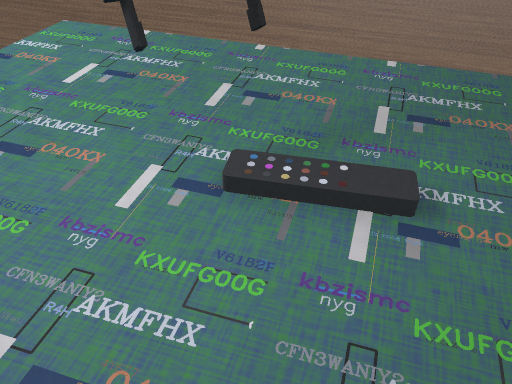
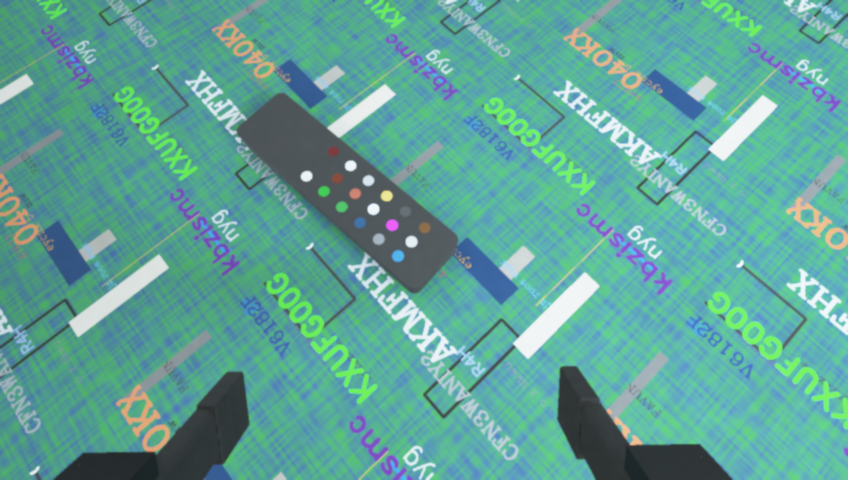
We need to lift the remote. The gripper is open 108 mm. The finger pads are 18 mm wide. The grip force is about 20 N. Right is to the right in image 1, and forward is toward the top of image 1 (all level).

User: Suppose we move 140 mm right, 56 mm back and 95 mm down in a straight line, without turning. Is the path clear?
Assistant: No
